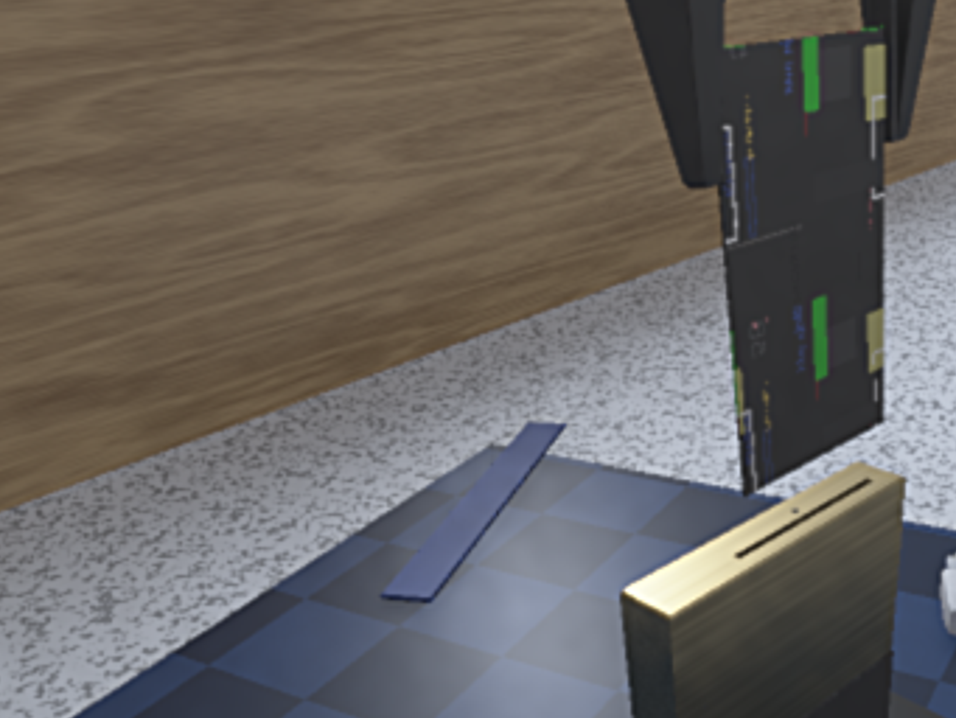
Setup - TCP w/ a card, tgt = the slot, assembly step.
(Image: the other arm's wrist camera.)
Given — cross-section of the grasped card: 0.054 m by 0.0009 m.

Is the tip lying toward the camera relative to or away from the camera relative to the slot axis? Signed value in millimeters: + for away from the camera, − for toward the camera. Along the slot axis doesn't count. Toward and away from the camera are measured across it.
-17.5

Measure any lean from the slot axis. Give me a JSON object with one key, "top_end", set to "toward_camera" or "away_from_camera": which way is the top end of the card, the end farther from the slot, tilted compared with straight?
{"top_end": "away_from_camera"}

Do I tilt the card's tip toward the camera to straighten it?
No.

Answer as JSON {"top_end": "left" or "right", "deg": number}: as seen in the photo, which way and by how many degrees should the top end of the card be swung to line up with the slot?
{"top_end": "right", "deg": 4}

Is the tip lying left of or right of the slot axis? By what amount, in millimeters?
2.4 mm right

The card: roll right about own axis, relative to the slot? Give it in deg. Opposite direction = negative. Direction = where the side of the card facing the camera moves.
2
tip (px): x=818, y=457
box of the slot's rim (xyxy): [732, 478, 874, 559]
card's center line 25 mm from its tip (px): x=814, y=351

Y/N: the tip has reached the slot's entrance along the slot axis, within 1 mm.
no
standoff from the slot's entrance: 25.2 mm
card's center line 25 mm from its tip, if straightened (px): x=821, y=354
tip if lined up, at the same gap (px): x=809, y=427
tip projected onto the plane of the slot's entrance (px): x=815, y=549
